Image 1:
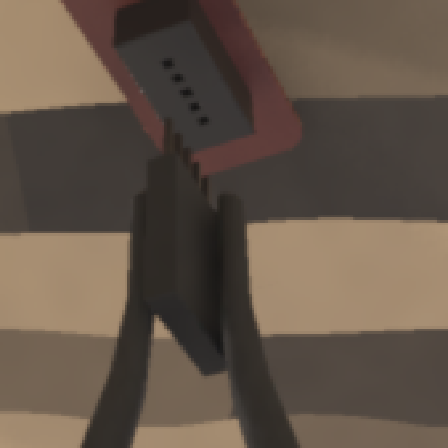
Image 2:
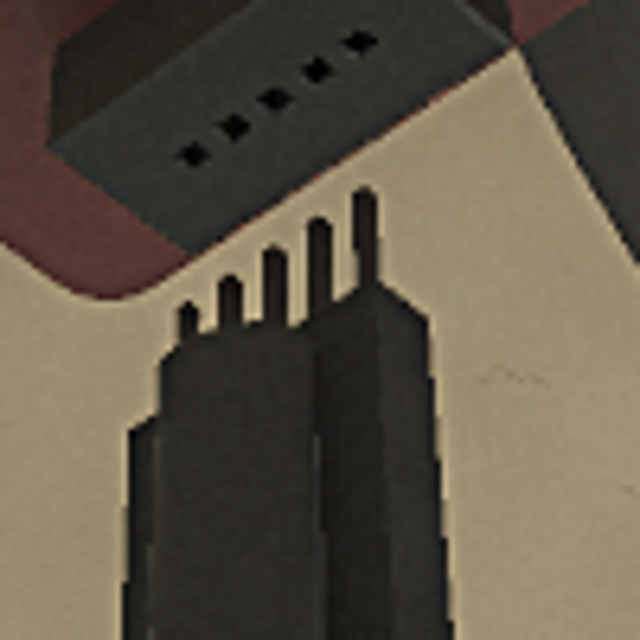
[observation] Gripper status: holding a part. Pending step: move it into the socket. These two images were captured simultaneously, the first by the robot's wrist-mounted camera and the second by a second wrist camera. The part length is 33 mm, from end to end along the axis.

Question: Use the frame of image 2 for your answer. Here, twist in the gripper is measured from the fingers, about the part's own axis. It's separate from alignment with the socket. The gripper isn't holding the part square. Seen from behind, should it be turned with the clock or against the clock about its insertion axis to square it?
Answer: It should be turned with the clock.
